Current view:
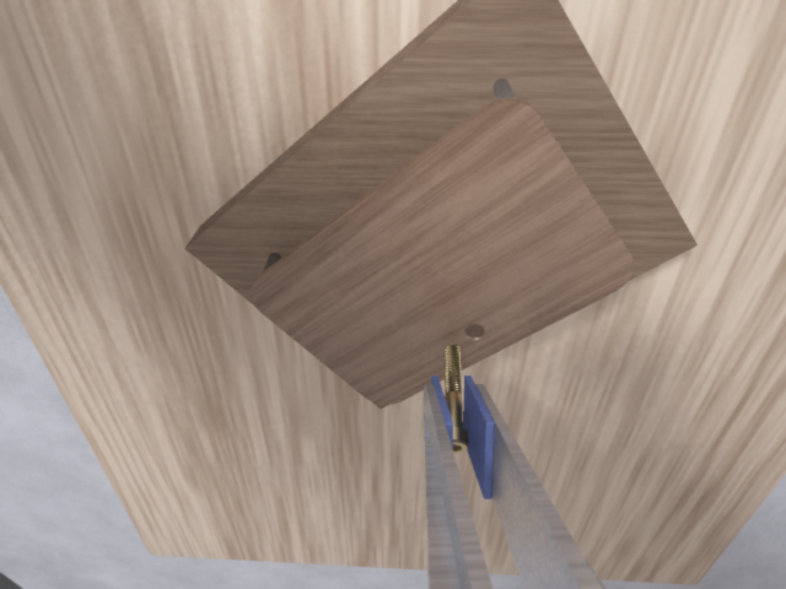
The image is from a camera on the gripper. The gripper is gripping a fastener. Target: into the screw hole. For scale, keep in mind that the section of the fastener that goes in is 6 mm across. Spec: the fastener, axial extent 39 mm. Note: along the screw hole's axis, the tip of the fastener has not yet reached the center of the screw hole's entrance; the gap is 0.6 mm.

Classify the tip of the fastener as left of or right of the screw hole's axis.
Left
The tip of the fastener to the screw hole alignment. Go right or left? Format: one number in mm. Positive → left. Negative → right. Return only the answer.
-8.6
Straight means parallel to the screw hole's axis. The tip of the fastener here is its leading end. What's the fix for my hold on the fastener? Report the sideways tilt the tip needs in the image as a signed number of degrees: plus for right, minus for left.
-2°
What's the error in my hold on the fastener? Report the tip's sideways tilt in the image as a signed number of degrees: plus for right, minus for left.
2°
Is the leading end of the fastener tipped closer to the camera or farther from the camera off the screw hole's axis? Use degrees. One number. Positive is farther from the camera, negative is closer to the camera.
-10
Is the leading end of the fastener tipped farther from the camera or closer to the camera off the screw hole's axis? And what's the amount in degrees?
Closer, 10°
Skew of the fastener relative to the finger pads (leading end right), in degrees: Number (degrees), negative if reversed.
5
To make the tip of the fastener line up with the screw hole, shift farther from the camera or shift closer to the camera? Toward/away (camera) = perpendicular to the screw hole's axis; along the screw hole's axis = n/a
Closer
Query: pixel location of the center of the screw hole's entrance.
(474, 332)
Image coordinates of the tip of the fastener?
(452, 348)
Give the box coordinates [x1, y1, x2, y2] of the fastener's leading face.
[444, 343, 460, 352]
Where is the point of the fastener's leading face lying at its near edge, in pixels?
(451, 343)
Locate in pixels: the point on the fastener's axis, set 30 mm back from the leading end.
(453, 421)
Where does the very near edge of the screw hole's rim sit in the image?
(474, 325)
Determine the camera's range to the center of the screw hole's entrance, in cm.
19.3 cm
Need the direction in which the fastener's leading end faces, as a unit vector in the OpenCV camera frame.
[0.06, -0.74, 0.67]
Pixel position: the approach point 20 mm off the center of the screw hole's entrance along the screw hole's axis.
(479, 372)
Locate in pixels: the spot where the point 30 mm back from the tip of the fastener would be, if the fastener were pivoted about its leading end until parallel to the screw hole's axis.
(456, 411)
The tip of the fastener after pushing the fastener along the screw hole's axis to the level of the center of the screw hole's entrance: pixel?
(452, 346)
